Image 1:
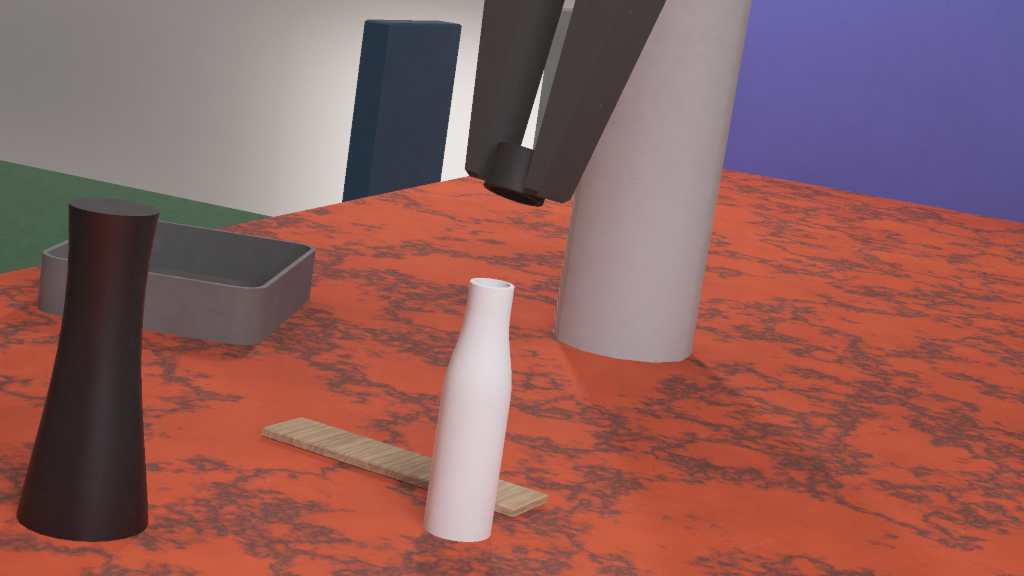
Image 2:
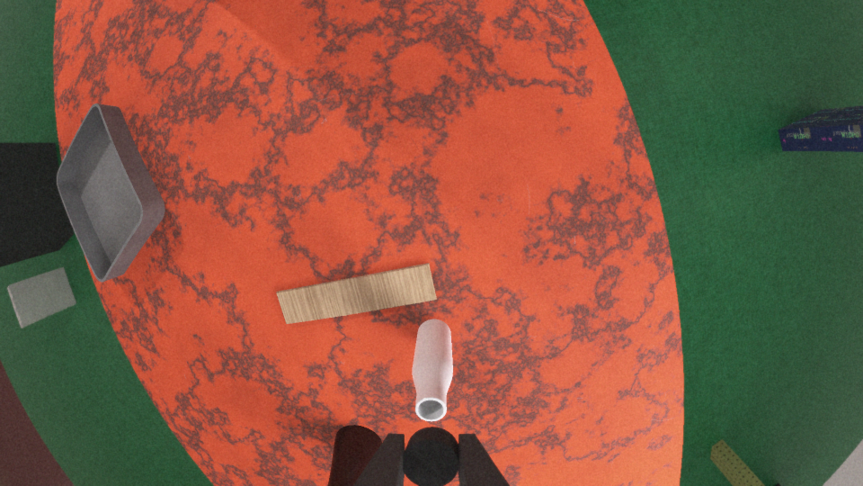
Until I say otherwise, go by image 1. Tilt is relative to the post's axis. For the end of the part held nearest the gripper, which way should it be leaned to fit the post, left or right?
left
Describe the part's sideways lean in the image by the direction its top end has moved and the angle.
Right, 11°
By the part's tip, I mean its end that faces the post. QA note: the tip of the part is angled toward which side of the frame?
Left
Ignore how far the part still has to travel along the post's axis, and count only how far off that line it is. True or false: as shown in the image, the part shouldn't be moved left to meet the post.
False
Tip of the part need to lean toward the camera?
No
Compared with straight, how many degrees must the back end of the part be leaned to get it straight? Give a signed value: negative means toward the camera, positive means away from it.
-18°
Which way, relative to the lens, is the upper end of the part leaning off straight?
Away from the lens
